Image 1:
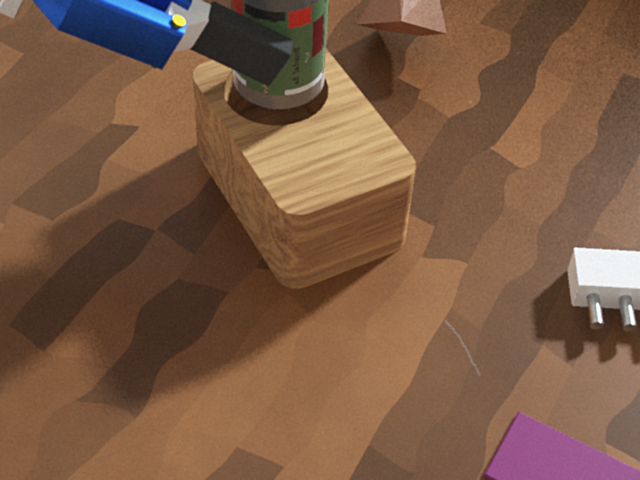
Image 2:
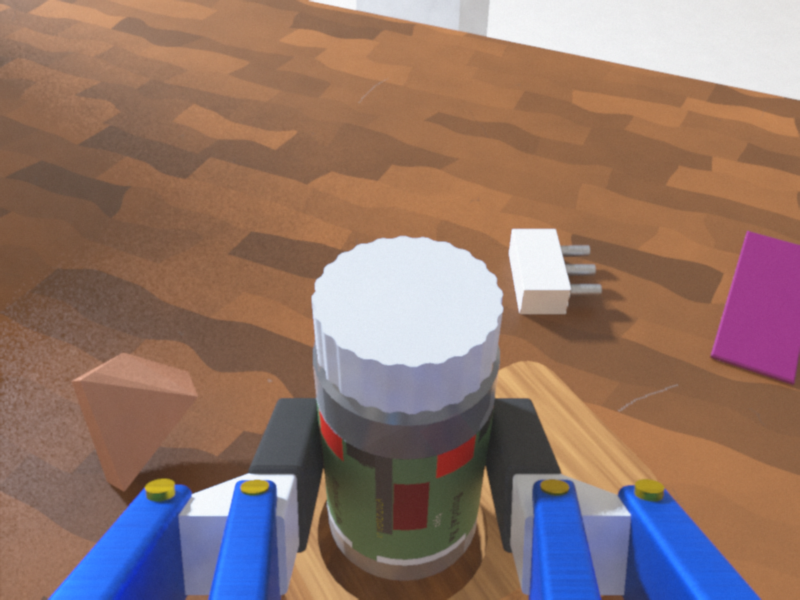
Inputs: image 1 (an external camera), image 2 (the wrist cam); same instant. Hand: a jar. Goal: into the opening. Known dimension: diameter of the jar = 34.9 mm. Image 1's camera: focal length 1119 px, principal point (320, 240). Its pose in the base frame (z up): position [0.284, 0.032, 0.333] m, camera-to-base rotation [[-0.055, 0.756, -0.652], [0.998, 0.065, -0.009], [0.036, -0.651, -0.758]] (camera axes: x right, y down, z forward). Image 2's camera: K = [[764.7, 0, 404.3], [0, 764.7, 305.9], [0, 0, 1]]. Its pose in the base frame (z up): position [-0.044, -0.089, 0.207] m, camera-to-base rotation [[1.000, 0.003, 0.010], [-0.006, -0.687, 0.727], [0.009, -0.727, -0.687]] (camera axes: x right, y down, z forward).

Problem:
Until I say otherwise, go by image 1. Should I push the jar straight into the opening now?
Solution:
Yes. It's lined up and straight, so push it straight in.
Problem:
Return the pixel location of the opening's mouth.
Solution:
(276, 89)
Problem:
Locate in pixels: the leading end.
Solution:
(278, 81)
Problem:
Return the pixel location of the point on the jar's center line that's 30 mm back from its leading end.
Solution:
(279, 19)
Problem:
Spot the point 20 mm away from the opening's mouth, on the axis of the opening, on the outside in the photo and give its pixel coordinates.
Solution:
(276, 48)
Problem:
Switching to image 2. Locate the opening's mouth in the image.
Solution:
(402, 527)
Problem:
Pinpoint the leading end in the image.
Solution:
(403, 515)
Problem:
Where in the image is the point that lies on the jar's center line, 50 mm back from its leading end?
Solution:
(406, 375)
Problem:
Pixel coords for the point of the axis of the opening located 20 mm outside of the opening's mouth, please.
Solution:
(403, 480)
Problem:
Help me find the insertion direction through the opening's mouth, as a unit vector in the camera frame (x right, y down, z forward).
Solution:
[-0.01, 0.73, 0.69]
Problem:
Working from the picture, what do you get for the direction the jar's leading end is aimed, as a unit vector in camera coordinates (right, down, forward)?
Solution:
[-0.01, 0.73, 0.69]
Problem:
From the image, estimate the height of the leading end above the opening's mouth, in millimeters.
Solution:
3.9 mm
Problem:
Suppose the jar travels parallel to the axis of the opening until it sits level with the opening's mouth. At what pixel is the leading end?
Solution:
(403, 523)
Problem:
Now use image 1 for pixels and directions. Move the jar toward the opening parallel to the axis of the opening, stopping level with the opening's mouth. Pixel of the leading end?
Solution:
(278, 89)
